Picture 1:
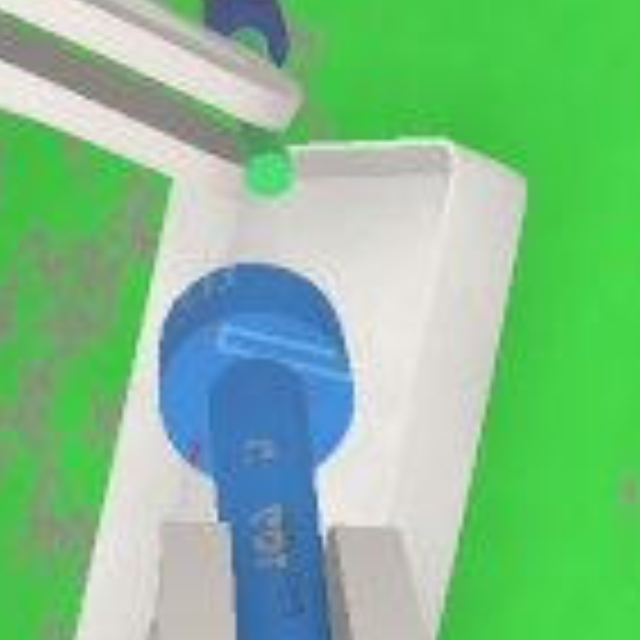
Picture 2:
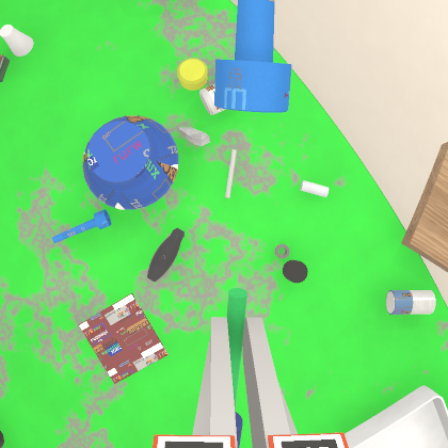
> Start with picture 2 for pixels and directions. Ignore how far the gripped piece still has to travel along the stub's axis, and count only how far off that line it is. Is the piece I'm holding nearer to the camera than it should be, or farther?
It's nearer than it should be.
